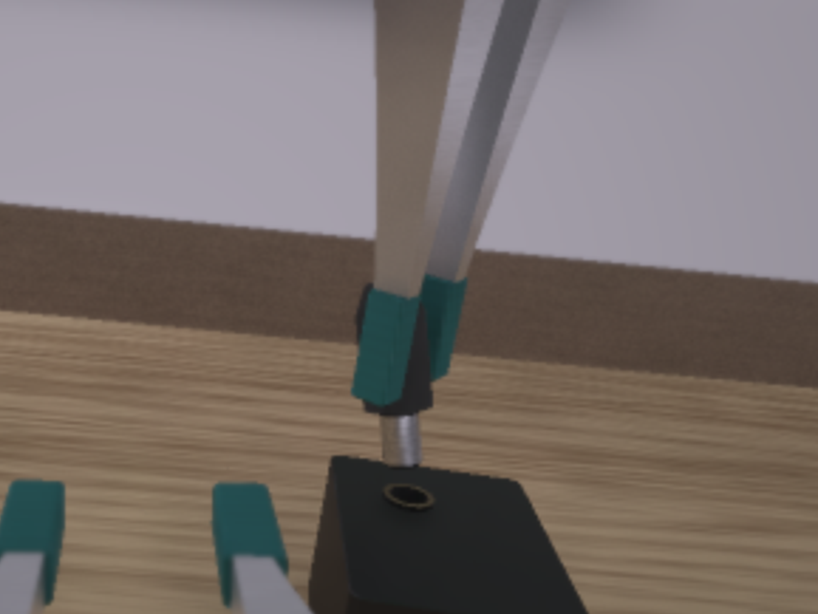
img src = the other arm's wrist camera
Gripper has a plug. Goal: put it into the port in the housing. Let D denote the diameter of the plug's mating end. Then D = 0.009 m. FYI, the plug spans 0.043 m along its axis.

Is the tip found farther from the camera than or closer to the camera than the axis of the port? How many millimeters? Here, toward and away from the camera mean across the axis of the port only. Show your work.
Tip at [403, 466], port at [408, 495]
Gap along the axis ≈ 10.3 mm
Pushed straight in, it lands at [395, 506]
Its miss has a component of 13.6 px closer to the camera
Scale that way ≈ 1.8 px/mm
Offset = 13.6 / 1.8 = 7.6 mm
So: Closer, 7.6 mm
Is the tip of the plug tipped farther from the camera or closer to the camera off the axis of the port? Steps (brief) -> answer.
If it were straight, the plug would be seen about 66° from end-on
It's seen about 75° from end-on
Its rear end leans 75 - 66 = 9° farther from the camera, so its tip points closer to the camera
So: Closer
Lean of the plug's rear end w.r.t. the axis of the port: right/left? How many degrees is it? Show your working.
Tip at [403, 466]
10 mm back along its center line: [399, 424]
If it were straight, that would be at [411, 427]
The difference has a component of 12.1 px left
At about 4.52 px/mm, that's 12.1 / 4.52 = 2.7 mm
Its rear end leans asin(2.7 / 10) = 16° that way, so its tip points right
So: Left, 16°
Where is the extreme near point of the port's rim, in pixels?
[407, 503]
